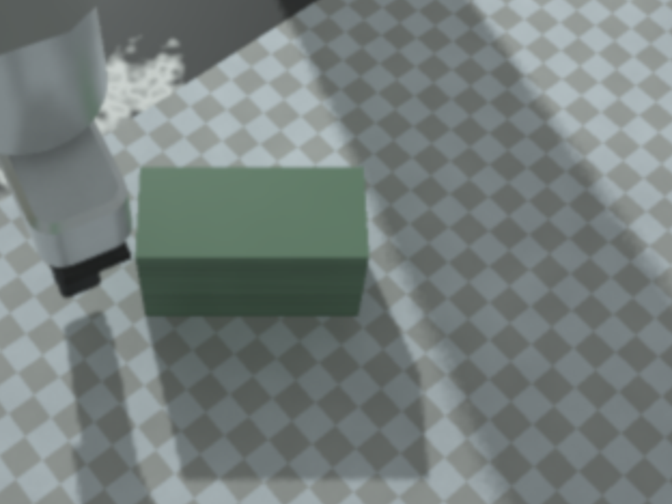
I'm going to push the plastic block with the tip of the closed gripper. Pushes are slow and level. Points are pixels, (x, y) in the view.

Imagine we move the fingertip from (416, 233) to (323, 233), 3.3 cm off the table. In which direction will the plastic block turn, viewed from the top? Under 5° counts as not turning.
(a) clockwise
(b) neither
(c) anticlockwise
b
